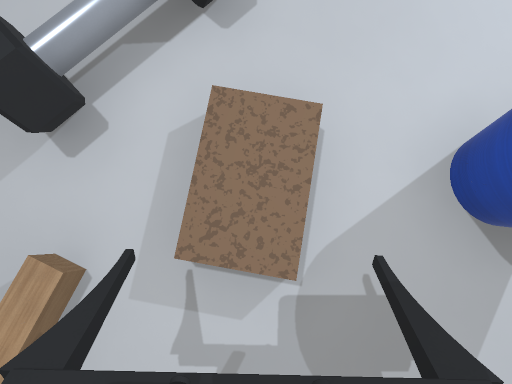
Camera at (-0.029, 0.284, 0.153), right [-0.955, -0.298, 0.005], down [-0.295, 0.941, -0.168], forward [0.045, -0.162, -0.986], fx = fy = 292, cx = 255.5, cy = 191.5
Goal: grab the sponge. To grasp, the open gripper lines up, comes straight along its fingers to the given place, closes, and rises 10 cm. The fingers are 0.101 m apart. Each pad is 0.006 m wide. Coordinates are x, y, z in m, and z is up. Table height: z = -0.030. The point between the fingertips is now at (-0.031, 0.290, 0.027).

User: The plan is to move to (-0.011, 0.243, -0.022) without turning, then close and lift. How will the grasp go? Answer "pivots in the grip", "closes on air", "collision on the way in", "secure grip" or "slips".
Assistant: secure grip

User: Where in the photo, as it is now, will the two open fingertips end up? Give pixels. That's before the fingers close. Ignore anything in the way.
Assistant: (164, 166) and (327, 170)

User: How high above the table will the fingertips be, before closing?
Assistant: 0.008 m

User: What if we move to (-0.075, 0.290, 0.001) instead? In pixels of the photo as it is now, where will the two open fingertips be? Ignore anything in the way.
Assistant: (236, 278) and (437, 282)

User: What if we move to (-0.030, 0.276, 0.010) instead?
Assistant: (157, 224) and (363, 230)
